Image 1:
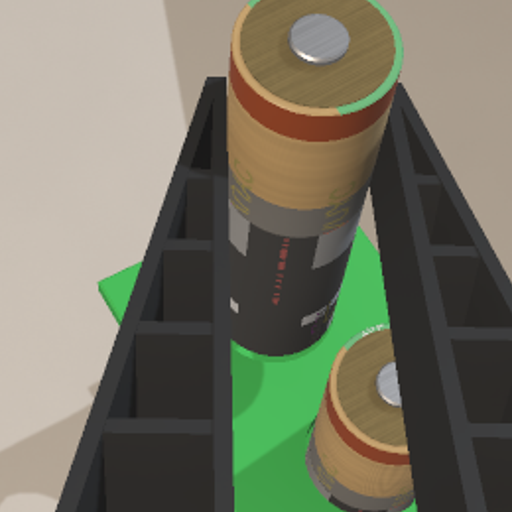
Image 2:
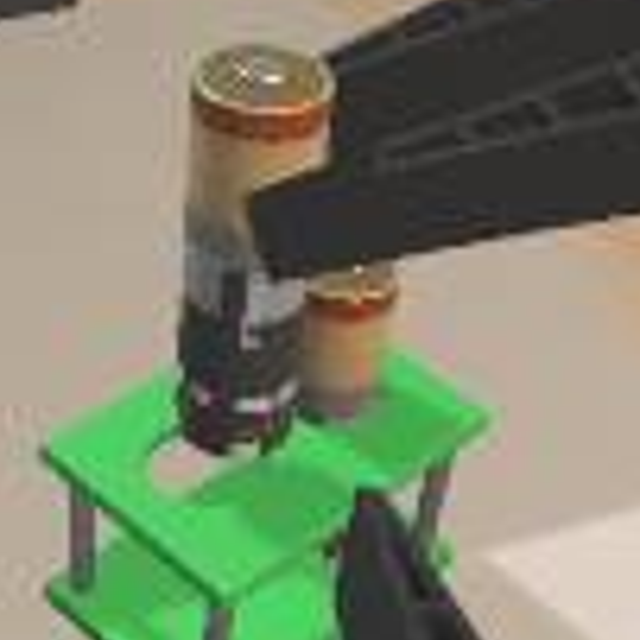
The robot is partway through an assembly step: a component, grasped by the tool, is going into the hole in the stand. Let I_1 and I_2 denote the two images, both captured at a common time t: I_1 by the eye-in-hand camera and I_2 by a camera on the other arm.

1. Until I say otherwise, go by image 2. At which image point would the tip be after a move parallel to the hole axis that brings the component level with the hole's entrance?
(229, 462)
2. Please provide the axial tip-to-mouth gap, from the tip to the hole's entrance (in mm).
10
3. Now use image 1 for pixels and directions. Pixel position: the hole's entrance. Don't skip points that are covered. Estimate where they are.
(272, 305)
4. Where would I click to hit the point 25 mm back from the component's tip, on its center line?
(286, 229)
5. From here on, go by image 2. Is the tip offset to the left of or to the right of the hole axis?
Right
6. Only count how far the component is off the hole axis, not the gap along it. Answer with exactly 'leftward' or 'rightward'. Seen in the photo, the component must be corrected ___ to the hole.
leftward
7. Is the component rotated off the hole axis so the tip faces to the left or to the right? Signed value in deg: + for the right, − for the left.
0
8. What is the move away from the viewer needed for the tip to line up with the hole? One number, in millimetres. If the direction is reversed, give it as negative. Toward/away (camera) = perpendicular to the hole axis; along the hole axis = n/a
-1
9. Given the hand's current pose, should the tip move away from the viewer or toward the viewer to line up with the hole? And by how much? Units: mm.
1 mm toward
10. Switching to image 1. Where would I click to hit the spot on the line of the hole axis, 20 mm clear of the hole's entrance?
(281, 253)
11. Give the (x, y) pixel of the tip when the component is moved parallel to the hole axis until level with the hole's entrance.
(269, 327)
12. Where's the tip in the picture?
(273, 301)
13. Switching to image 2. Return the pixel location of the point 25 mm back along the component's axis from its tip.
(243, 310)
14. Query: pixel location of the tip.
(233, 420)
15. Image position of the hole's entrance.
(205, 462)
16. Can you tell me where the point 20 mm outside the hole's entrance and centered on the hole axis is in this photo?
(211, 379)
